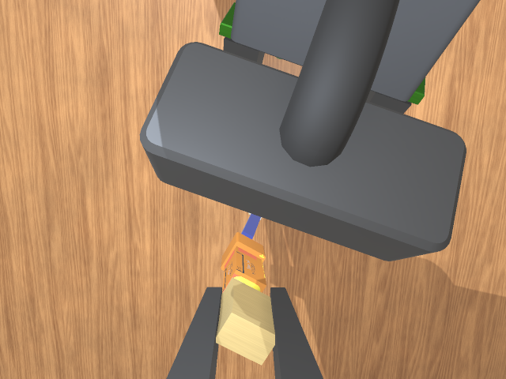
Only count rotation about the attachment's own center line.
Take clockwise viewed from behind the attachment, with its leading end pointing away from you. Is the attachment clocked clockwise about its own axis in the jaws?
Yes
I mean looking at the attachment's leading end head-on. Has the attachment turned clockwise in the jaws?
No
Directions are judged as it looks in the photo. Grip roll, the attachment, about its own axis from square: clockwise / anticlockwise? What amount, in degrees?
30° clockwise
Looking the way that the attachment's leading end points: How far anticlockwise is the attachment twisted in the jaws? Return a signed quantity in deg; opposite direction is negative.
-30
